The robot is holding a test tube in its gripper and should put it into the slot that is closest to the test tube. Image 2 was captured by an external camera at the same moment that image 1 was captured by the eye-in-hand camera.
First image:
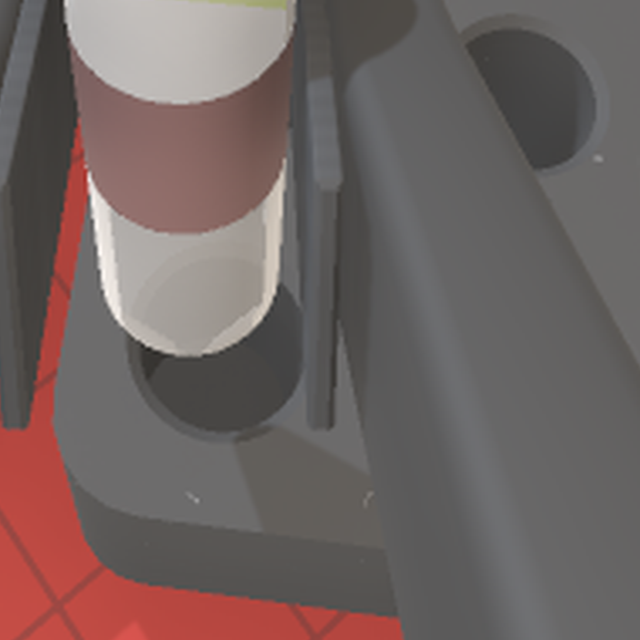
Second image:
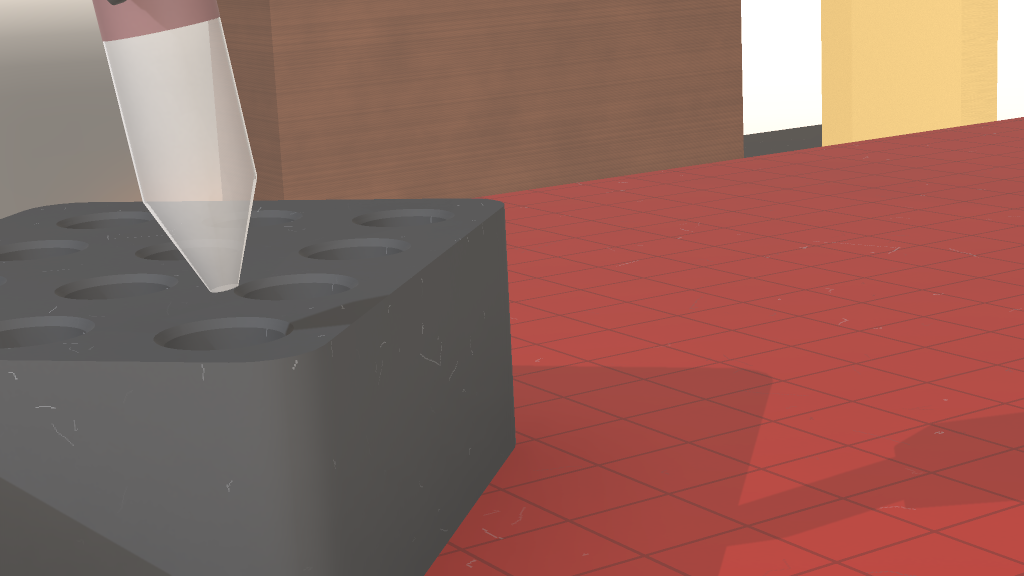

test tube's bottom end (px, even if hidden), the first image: (192, 334)
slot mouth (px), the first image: (223, 338)
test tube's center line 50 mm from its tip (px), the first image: (182, 47)
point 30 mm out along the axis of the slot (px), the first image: (236, 244)
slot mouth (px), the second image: (224, 333)
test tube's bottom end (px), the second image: (224, 288)
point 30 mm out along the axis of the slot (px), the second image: (206, 125)
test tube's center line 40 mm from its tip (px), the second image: (156, 7)
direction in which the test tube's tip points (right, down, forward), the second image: [0.19, 0.95, 0.23]
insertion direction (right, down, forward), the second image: [0.05, 0.98, 0.21]
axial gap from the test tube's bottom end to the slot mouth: 7 mm
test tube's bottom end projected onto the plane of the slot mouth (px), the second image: (228, 338)
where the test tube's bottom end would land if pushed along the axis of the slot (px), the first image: (191, 353)
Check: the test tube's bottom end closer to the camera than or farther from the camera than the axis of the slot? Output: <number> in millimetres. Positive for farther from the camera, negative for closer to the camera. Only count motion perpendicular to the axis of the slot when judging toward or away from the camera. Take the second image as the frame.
-4
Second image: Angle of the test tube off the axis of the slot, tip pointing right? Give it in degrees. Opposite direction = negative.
+9
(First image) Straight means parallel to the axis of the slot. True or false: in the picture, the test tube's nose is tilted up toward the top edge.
False
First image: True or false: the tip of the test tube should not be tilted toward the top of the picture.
False
